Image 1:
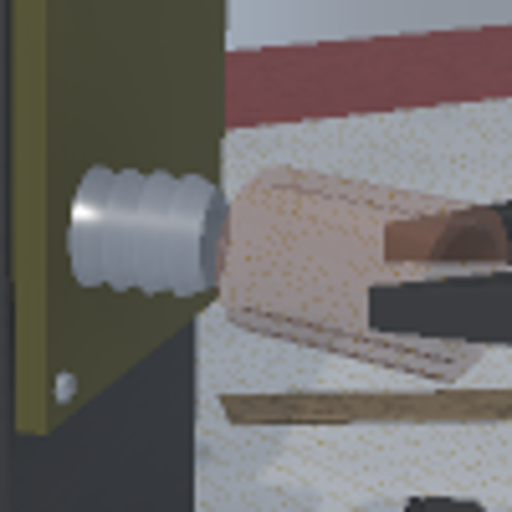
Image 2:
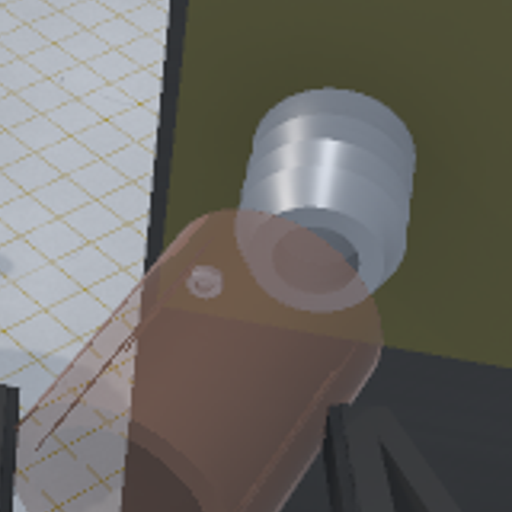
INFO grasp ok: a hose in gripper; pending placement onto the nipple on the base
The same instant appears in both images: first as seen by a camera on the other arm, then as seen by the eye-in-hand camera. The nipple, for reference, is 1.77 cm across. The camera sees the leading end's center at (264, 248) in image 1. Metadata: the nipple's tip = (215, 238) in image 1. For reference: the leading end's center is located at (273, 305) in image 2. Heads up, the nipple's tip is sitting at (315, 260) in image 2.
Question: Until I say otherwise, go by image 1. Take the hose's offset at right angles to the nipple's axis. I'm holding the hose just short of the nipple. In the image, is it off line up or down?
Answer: down
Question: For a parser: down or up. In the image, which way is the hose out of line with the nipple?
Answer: down
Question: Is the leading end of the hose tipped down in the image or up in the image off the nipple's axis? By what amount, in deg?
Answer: 6.3° up
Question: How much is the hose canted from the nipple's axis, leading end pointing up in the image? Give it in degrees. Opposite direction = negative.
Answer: 6.3
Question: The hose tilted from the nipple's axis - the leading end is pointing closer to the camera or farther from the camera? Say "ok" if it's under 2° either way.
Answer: farther
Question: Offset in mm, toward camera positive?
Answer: 3 mm
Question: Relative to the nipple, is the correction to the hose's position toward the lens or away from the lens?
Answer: Away from the lens
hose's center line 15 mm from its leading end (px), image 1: (357, 269)
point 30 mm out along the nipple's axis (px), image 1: (428, 258)
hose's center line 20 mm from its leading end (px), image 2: (178, 430)
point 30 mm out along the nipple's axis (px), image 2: (280, 469)
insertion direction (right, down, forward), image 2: [0.25, -0.61, 0.75]
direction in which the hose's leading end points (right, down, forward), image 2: [0.55, -0.55, 0.63]
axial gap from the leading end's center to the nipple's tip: 0.8 cm
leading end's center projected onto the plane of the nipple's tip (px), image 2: (282, 254)
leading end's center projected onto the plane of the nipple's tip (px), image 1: (208, 242)
